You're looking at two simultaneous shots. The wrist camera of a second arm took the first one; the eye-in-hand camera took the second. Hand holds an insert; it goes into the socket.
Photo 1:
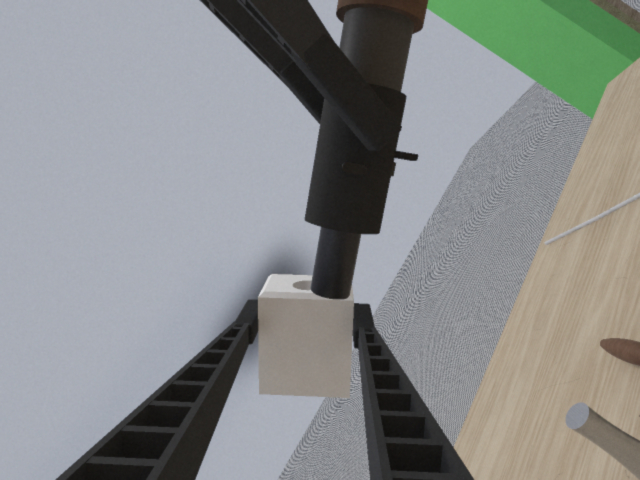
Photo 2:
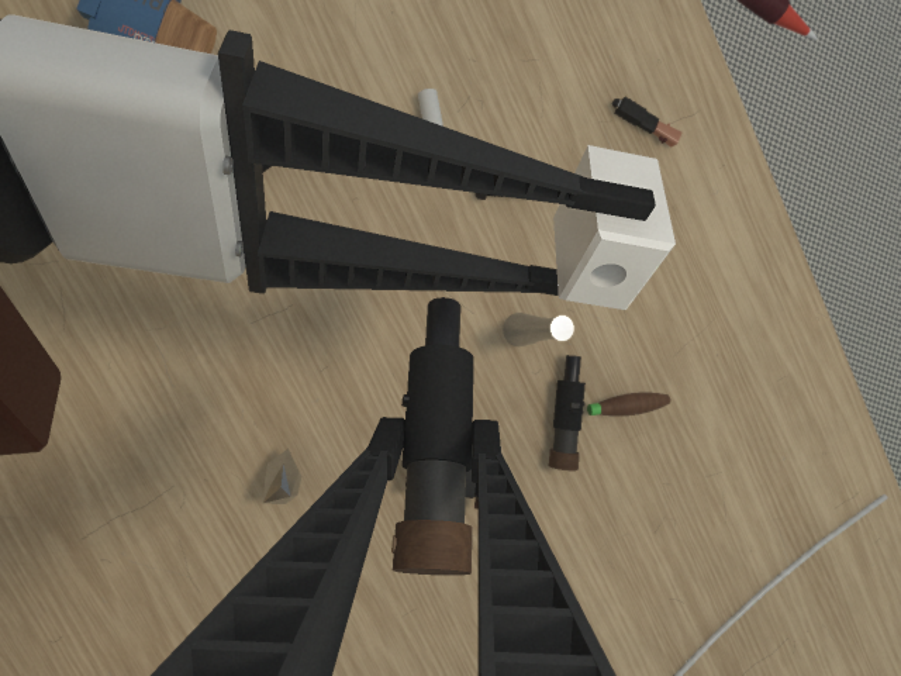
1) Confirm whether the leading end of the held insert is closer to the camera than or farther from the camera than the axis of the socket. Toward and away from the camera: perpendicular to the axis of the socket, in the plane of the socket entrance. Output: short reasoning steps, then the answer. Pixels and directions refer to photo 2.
Photo 2: tip at [444, 305], socket at [608, 275]
Photo 1: tip at [329, 292], socket at [307, 285]
Let g be the gap along the axis, d the offset away from photo 2's camera, and s the offset to the right in photo 2
s ≈ -50.8 mm
In photo 2 it looks 1.8 mm out along the axis: 0.78 g + 0.62 d + 0.1 s = 1.8
In photo 1 it looks 5.7 mm across the axis (right is positive): 0.97 d - 0.26 s = 5.7
Solving: g = 15.0 mm, d = -7.7 mm
=> closer
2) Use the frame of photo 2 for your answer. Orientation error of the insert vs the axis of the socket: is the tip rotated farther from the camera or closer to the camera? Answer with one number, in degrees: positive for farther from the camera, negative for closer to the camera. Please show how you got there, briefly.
If it were straight, the insert would be seen about 53° from end-on
It's seen about 62° from end-on
Its back end leans 62 - 53 = 9° farther from the camera, so its tip points closer to the camera
=> -9
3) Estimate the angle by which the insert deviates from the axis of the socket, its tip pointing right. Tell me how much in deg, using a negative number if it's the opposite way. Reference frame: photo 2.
0
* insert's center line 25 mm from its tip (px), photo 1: [347, 195]
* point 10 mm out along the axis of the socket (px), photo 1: [308, 259]
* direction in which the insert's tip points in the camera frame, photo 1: [-0.17, 0.97, 0.18]
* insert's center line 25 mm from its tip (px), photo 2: [440, 381]
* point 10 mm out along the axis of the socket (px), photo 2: [611, 300]
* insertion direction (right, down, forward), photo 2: [0.05, -0.83, 0.56]
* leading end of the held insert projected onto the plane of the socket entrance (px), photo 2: [446, 267]
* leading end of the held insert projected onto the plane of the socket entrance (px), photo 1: [328, 348]
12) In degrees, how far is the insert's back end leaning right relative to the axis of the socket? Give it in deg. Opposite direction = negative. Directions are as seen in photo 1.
+8
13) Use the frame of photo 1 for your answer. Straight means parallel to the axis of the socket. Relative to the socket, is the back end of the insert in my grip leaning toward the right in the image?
Yes
